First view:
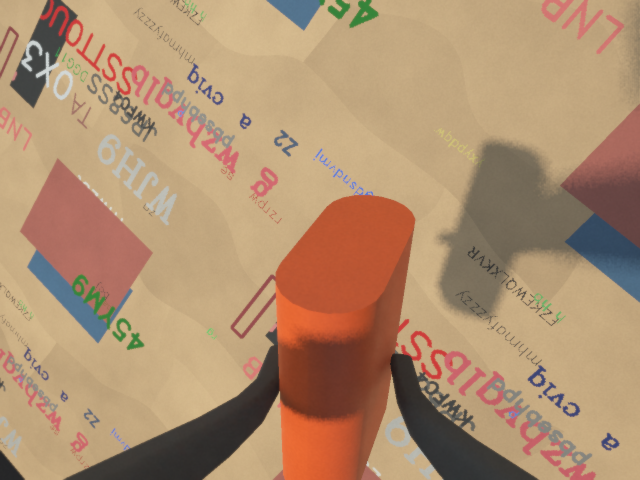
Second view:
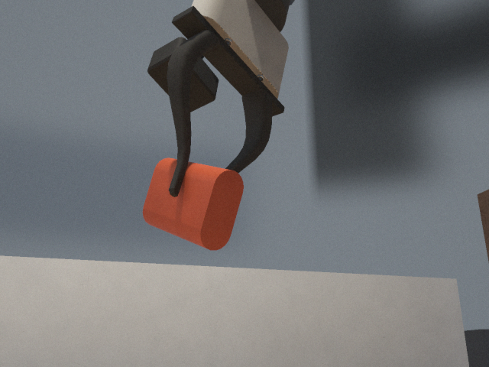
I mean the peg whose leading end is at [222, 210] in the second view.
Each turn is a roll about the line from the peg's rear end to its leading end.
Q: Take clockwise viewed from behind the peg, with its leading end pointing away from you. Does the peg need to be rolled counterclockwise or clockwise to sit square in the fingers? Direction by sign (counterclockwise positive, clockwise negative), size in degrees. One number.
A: 18

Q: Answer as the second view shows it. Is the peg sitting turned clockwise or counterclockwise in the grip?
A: counterclockwise

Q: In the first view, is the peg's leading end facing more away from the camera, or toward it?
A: away

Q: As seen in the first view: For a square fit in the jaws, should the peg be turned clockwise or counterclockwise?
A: counterclockwise

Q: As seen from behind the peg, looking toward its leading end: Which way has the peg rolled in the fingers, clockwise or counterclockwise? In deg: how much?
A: 18° clockwise
